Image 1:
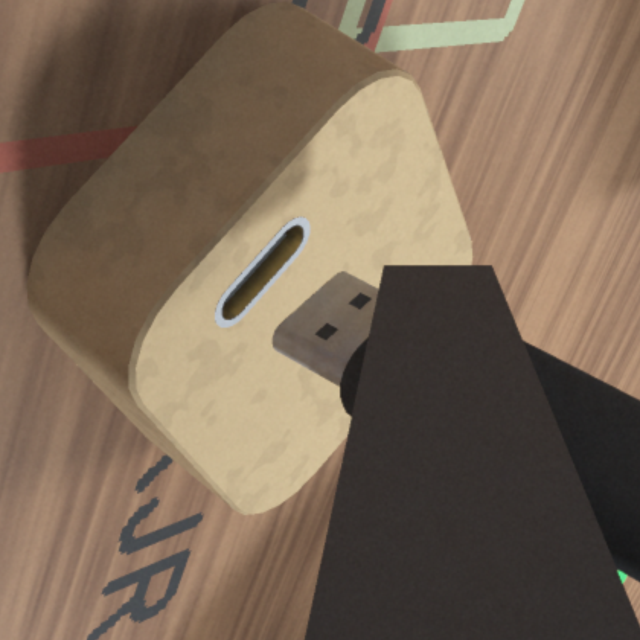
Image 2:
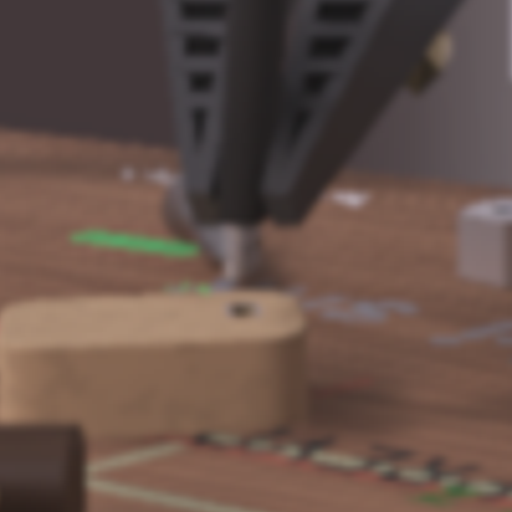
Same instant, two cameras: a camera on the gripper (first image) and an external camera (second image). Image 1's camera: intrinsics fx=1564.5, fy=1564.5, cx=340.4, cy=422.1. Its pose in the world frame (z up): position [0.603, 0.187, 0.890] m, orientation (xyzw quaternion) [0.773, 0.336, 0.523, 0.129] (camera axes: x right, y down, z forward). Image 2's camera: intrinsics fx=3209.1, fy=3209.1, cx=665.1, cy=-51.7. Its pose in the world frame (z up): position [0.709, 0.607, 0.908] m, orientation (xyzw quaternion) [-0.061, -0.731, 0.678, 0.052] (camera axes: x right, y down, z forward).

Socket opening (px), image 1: (262, 272)
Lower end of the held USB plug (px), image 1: (308, 309)
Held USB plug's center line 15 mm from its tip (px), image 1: (480, 402)
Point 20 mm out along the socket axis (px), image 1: (473, 425)
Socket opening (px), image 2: (243, 310)
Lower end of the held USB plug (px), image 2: (242, 271)
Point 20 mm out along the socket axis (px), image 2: (240, 151)
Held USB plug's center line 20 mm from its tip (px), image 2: (251, 115)
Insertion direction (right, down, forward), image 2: [0.01, 1.00, 0.08]
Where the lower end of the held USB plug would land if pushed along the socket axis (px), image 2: (243, 309)
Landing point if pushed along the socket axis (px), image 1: (260, 274)
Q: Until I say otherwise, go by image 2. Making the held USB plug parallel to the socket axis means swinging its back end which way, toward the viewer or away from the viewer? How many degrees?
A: 6° away
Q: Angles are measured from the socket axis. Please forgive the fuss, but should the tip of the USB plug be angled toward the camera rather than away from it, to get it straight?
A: Yes
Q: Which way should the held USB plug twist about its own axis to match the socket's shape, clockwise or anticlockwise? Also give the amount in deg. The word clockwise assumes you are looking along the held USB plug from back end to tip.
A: 20° anticlockwise
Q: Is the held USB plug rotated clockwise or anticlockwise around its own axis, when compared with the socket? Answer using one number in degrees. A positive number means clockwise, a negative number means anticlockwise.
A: 20
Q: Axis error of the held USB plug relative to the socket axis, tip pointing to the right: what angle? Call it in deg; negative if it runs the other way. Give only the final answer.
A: -4
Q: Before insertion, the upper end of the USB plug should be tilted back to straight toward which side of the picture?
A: Left
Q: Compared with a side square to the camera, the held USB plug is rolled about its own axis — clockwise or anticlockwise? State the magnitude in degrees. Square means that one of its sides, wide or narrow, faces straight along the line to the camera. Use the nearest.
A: Hard to tell from this view: probably between 30° clockwise and 6° anticlockwise. I'd look again from closer, or from another side.
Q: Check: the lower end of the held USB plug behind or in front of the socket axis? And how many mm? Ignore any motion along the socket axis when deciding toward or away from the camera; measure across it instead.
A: 0.2 mm behind
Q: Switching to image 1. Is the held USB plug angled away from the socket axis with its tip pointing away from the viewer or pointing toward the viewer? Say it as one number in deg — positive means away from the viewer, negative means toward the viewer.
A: 3
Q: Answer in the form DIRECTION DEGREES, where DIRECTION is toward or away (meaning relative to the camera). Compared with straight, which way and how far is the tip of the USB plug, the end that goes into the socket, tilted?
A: away 3
